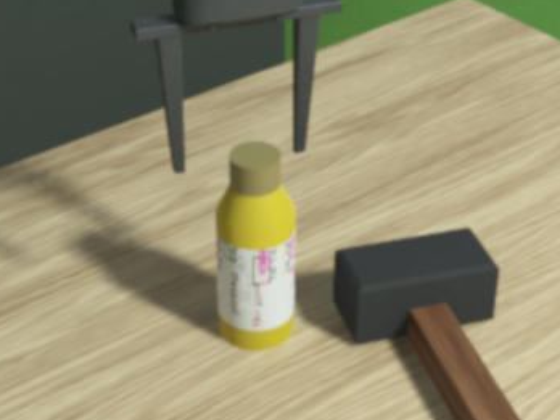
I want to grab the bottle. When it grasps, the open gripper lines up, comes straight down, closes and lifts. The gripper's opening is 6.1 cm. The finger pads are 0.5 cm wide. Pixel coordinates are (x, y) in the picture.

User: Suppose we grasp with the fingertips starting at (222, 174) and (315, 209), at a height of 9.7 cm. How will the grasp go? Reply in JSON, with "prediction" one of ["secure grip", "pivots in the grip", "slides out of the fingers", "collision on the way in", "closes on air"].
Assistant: {"prediction": "secure grip"}
